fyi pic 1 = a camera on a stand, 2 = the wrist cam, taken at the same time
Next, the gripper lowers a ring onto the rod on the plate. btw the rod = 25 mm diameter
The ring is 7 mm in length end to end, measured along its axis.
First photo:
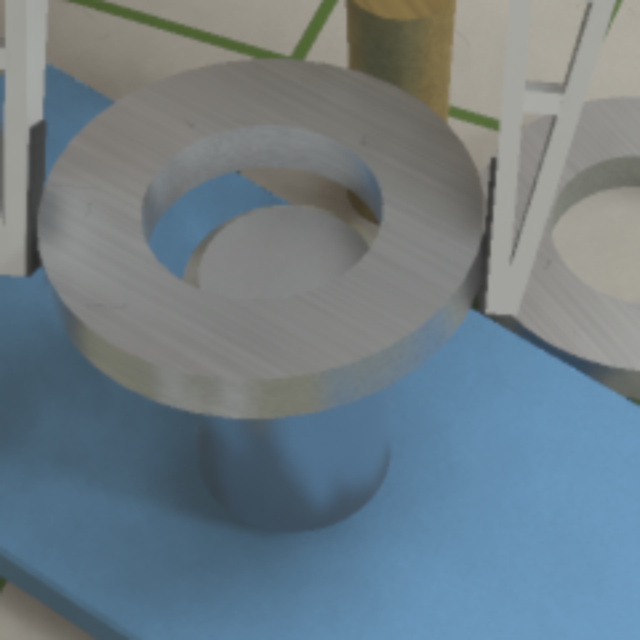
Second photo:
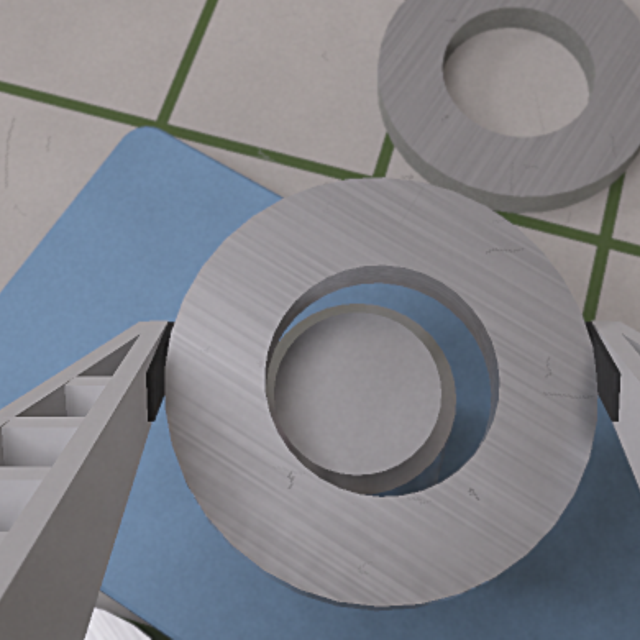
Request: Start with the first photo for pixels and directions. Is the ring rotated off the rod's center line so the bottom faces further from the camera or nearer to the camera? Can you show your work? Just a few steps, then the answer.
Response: Bottom at (266, 250)
10 mm back along its center line: (260, 190)
If it were straight, that would be at (263, 195)
The difference has a component of 4.6 px further from the camera
At about 6.68 px/mm, that's 4.6 / 6.68 = 0.7 mm
Its rear end leans asin(0.7 / 10) = 4° that way, so its bottom points nearer to the camera
Final answer: nearer
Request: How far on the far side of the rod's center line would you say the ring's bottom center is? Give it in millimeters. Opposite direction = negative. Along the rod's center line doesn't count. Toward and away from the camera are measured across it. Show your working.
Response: The first photo: bottom at (266, 250), rod at (288, 274)
The second photo: bottom at (378, 390), rod at (357, 391)
Let g be the gap along the axis, d the offset away from the first photo's camera, and s the offset to the right in the first photo
s ≈ -2.4 mm
In the first photo it looks 2.8 mm out along the axis: 0.63 g + 0.78 d + 0.01 s = 2.8
In the second photo it looks 0.1 mm out along the axis: 0.3 g - 0.94 d - 0.16 s = 0.1
Solving: g = 2.9 mm, d = 1.2 mm
Final answer: 1.2
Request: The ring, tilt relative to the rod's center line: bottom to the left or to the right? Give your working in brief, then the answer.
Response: Bottom at (266, 250)
10 mm back along its center line: (260, 190)
If it were straight, that would be at (263, 195)
The difference has a component of 2.8 px to the left
At about 8.85 px/mm, that's 2.8 / 8.85 = 0.3 mm
Its rear end leans asin(0.3 / 10) = 2° that way, so its bottom points to the right
Final answer: right
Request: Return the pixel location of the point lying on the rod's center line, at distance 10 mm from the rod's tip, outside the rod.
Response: (286, 219)
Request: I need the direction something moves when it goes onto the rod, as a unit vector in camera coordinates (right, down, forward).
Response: [-0.07, 0.58, 0.81]
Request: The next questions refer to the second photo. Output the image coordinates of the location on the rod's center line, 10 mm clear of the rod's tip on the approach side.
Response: (358, 365)
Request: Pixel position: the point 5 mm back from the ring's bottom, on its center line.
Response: (381, 380)
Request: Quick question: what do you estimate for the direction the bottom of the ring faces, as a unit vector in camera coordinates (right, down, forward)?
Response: [-0.04, 0.41, 0.91]
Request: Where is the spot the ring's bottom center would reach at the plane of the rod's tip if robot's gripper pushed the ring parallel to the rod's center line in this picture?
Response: (378, 397)
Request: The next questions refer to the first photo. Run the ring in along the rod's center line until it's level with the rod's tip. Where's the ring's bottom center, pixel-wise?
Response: (267, 267)
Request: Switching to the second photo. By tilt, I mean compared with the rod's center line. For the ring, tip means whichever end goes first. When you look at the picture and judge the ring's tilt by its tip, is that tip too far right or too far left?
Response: The tip is too far left.
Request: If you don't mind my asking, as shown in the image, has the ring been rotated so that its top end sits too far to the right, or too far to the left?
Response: Its top end sits 3° too far to the right.
